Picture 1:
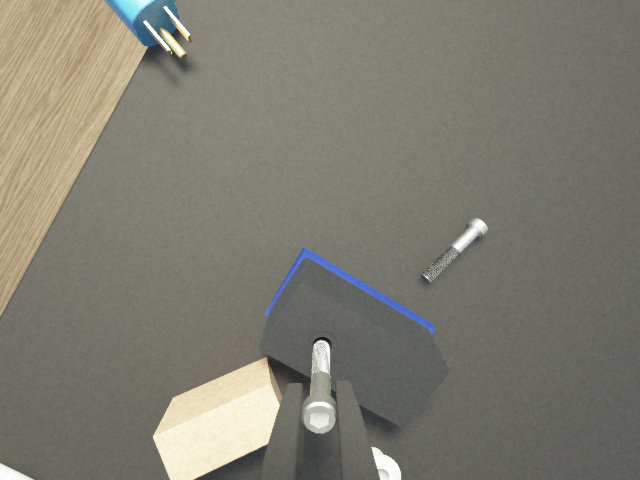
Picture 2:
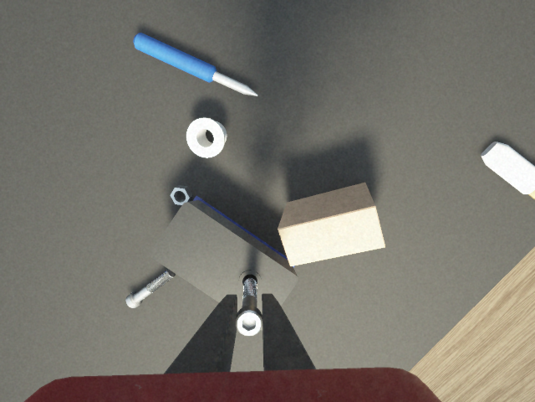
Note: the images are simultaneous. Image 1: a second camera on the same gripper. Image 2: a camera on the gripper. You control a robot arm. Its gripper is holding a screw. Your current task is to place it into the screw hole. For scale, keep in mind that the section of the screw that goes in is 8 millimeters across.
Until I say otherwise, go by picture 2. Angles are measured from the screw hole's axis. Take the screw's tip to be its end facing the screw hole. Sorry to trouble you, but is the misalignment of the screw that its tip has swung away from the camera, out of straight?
No
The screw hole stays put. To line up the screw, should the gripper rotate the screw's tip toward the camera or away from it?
Rotate the tip 3.8° away from the camera.
